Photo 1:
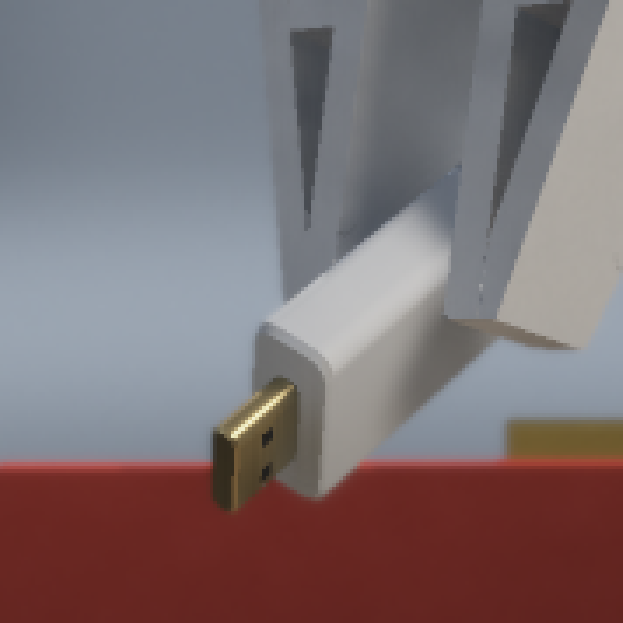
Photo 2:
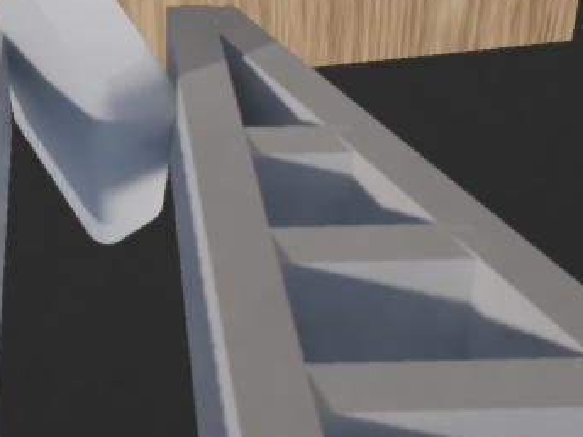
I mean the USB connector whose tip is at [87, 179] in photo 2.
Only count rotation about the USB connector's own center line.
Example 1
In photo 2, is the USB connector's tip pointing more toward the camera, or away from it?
Away
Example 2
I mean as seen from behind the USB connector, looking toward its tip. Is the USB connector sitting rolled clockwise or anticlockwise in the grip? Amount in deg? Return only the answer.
Anticlockwise, 31 degrees
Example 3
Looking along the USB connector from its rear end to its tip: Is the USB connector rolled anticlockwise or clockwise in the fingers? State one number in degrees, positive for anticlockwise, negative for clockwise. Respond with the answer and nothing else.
31
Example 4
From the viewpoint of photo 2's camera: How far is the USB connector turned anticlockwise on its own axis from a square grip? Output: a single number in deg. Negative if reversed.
31
